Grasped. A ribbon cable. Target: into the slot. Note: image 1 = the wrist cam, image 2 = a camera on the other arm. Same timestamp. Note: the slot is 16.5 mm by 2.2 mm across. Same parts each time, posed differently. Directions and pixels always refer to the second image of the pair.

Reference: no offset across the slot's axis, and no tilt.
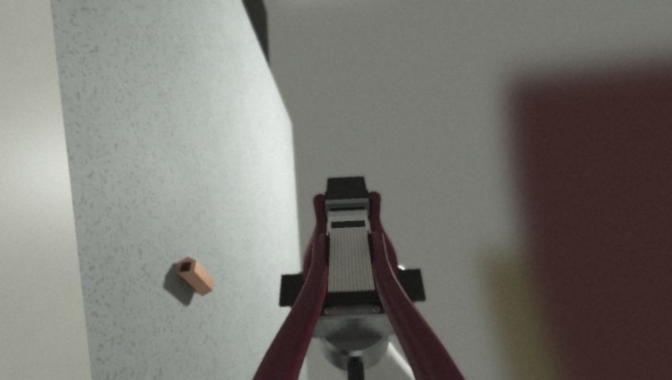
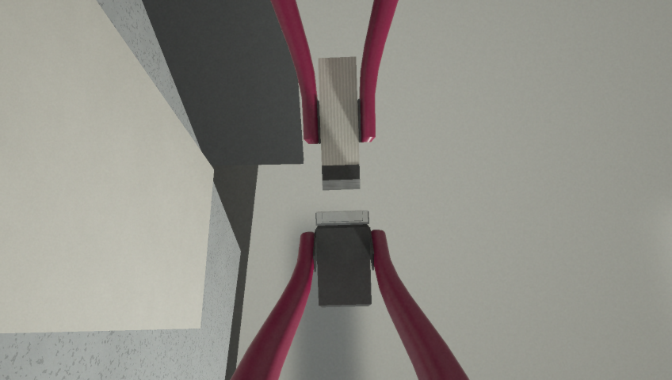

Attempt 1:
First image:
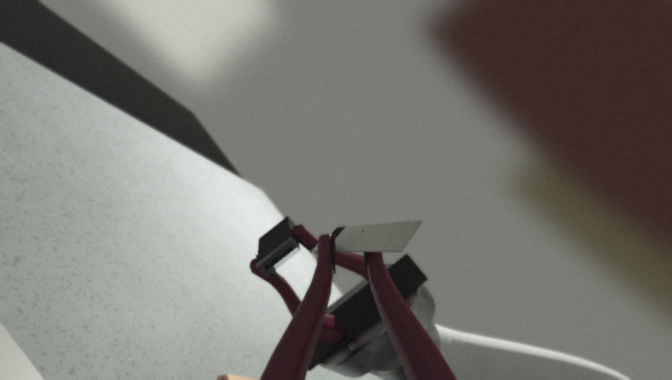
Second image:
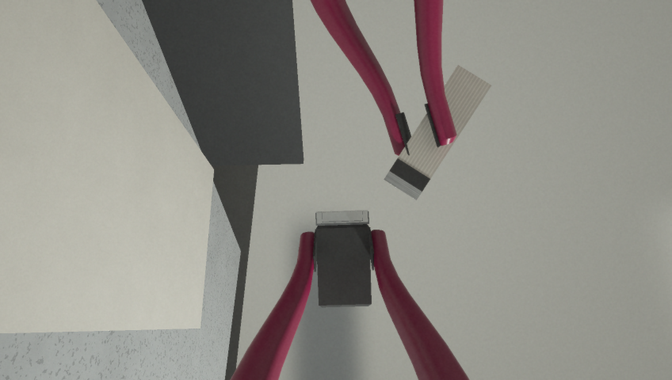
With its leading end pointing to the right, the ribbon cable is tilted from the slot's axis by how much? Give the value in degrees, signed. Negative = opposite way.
-34

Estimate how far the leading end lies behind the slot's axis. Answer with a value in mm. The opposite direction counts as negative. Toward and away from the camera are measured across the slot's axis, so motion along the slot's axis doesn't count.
-0.8

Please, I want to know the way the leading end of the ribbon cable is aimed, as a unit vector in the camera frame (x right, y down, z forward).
[-0.54, 0.84, 0.05]

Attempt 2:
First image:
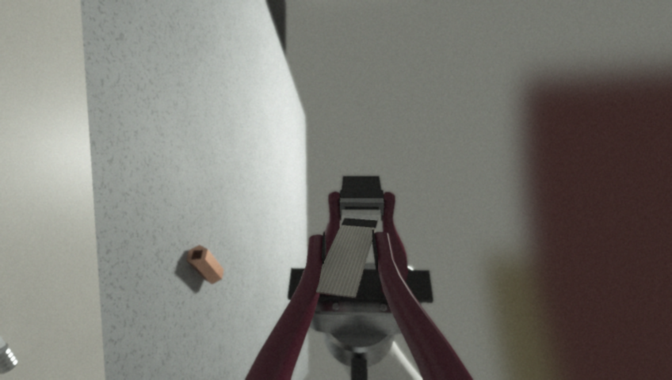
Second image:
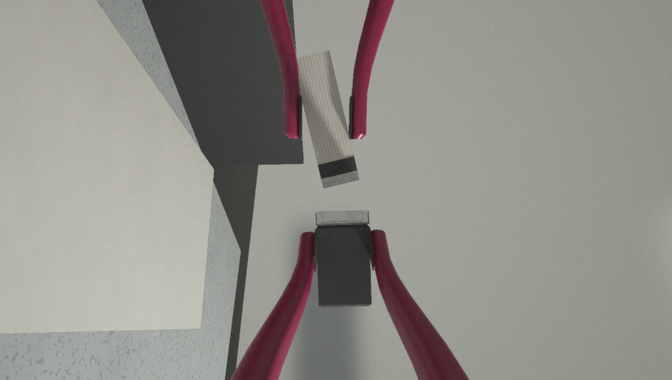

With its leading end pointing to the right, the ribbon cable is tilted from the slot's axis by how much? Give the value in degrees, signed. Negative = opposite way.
12

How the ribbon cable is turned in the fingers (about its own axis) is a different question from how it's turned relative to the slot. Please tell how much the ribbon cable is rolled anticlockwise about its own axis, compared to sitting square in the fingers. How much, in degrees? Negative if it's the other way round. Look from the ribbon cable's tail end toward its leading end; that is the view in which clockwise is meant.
0

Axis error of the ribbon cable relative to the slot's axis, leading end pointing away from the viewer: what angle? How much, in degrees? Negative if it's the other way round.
3

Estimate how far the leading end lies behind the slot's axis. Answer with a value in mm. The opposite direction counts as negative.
1.9

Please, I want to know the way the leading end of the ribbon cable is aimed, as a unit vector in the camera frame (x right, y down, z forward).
[0.23, 0.97, 0.08]

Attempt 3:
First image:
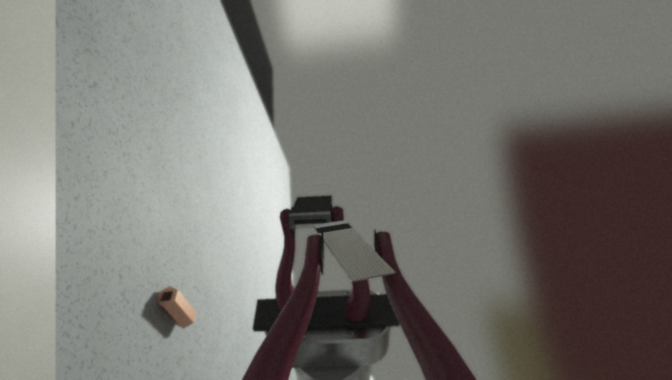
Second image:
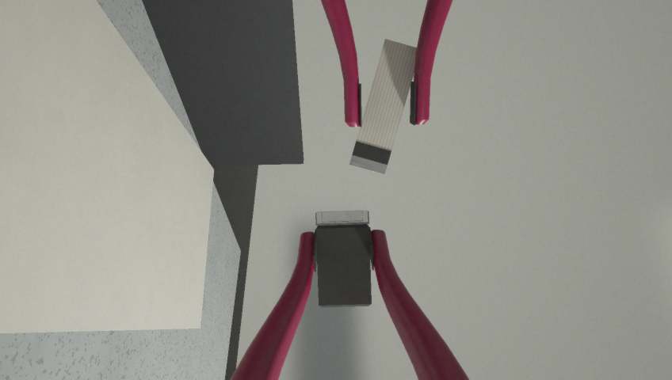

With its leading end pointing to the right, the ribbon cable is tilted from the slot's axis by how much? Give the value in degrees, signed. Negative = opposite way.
-18

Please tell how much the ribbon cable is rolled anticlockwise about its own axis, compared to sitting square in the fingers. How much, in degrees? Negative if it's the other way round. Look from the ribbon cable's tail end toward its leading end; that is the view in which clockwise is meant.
0

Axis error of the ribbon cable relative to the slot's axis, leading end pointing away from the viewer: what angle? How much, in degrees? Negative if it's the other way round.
1

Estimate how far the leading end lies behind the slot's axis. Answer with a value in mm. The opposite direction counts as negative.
4.8

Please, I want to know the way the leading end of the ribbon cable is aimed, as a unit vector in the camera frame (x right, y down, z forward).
[-0.27, 0.96, 0.06]

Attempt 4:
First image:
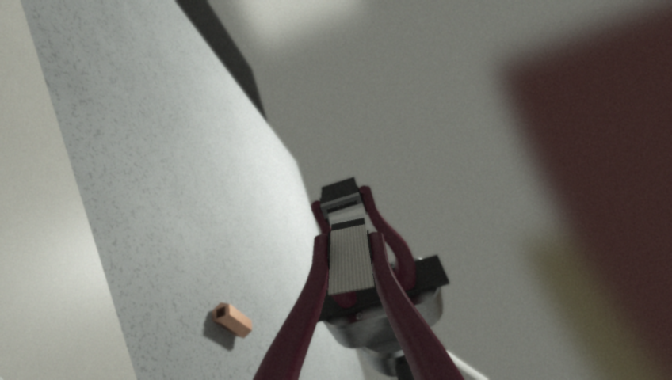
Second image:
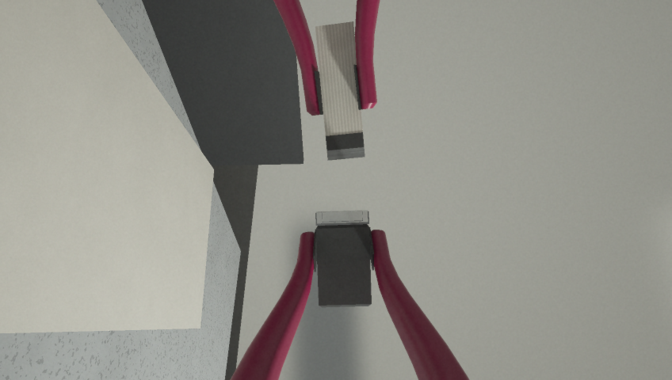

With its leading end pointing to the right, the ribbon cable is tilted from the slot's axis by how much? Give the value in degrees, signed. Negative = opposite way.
3

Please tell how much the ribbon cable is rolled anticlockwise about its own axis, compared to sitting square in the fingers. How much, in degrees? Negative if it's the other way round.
10

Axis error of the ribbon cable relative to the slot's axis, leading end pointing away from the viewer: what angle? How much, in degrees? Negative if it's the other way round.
4

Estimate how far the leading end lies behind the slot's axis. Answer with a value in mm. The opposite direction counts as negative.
1.8

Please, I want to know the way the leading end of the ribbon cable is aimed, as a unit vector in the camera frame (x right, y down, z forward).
[0.09, 0.99, 0.10]

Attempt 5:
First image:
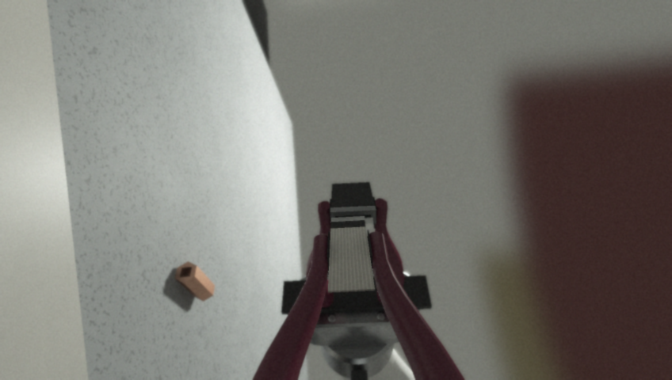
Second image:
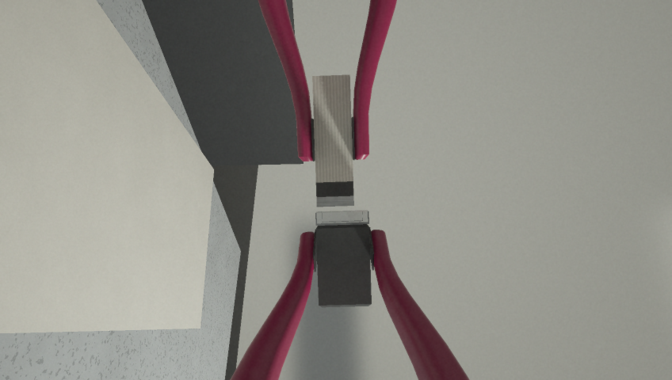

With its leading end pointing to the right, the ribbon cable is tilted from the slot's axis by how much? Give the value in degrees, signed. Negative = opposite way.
0

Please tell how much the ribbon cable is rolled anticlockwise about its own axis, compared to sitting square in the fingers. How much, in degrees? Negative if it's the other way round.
1

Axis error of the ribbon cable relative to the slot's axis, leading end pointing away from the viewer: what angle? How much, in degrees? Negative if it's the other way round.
0

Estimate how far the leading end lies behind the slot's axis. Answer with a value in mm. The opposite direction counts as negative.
1.2

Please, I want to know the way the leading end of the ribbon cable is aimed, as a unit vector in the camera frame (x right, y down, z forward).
[0.03, 1.00, 0.03]
